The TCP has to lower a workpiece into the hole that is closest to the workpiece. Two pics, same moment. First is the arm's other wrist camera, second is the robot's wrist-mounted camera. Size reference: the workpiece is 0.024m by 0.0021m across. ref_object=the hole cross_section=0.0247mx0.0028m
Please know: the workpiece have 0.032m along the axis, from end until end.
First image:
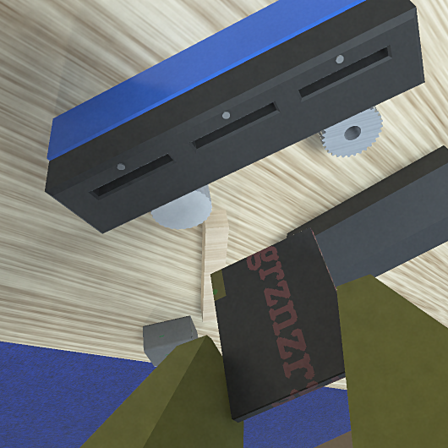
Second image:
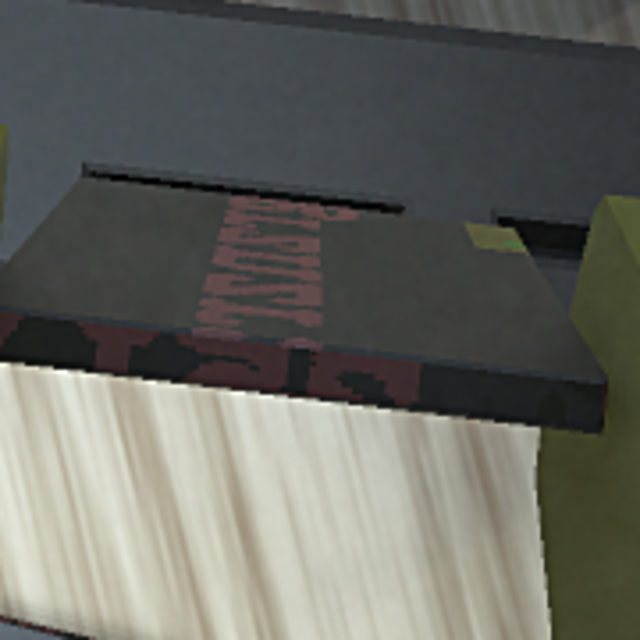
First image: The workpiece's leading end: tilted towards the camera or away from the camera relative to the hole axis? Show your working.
Leading end at [261, 253]
30 mm back along its center line: [296, 382]
If it were straight, that would be at [296, 390]
The difference has a component of 6.3 px towards the camera
At about 1.86 px/mm, that's 6.3 / 1.86 = 3.4 mm
Its tail end leans asin(3.4 / 30) = 7° that way, so its leading end points away from the camera
Answer: Away
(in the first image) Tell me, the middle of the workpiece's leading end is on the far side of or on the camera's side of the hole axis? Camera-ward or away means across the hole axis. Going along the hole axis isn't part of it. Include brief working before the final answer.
Leading end at [261, 253], hole at [234, 127]
Gap along the axis ≈ 40.5 mm
Pushed straight in, it lands at [231, 135]
Its miss has a component of 7.0 px away from the camera
Scale that way ≈ 2.97 px/mm
Offset = 7.0 / 2.97 = 2.4 mm
Answer: Far side
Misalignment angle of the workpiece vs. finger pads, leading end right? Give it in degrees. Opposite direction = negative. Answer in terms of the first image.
-4
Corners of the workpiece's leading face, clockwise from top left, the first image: [210, 273], [309, 226], [313, 232], [214, 278]
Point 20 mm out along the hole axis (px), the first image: [248, 178]
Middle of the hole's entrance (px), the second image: [245, 207]
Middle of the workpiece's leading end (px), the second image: [294, 220]
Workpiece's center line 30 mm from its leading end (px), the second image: [286, 356]
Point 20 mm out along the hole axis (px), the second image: [249, 225]
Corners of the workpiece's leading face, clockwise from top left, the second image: [81, 176], [512, 227], [508, 265], [77, 214]
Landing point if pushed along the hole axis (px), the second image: [273, 184]
